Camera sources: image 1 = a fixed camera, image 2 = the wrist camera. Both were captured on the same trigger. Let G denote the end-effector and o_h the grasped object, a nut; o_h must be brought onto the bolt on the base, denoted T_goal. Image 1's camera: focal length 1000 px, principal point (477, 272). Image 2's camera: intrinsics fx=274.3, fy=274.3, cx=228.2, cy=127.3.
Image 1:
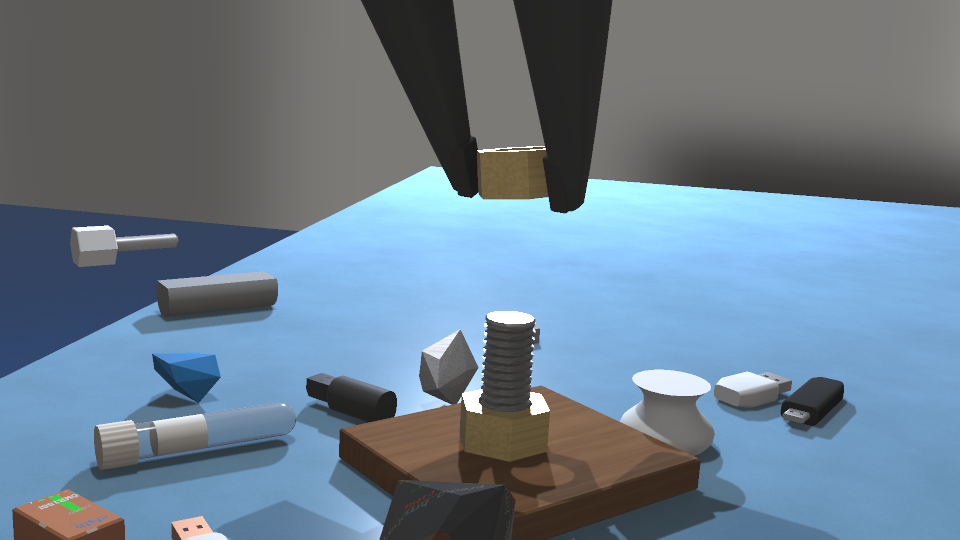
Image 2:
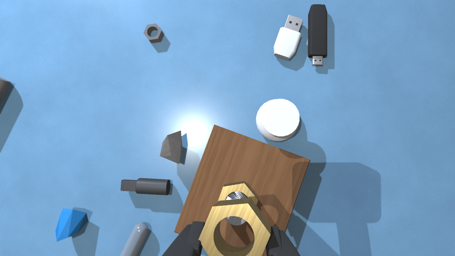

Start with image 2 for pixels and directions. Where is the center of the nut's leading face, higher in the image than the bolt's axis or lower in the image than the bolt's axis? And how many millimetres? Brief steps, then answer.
Leading end at (238, 228), bolt at (236, 212)
Gap along the axis ≈ 37.6 mm
Pushed straight on, it lands at (238, 210)
Its miss has a component of 2.4 px toward the top of the picture
Scale that way ≈ 1.74 px/mm
Offset = 2.4 / 1.74 = 1.4 mm
So: 1.4 mm higher
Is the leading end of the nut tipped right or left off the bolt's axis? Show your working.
Leading end at (238, 228)
10 mm back along its center line: (234, 234)
If it were straight, that would be at (237, 234)
The difference has a component of 3.0 px left
At about 2.41 px/mm, that's 3.0 / 2.41 = 1.2 mm
Its tail end leans asin(1.2 / 10) = 7° that way, so its leading end points right
So: Right
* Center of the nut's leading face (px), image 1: (523, 195)
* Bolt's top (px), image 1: (510, 317)
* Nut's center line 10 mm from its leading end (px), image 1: (521, 161)
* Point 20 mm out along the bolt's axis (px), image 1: (514, 253)
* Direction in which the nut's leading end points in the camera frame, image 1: [0.05, 0.99, 0.16]
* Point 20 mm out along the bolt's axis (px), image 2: (236, 221)
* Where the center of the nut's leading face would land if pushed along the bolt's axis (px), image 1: (515, 316)
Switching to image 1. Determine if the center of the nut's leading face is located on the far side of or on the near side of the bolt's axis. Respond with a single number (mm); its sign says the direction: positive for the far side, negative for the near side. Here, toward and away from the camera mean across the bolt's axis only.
0.7
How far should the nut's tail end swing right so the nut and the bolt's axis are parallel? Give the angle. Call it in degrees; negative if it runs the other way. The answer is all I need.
6
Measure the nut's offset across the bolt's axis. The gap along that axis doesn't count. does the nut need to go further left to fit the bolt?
yes
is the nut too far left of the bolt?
no
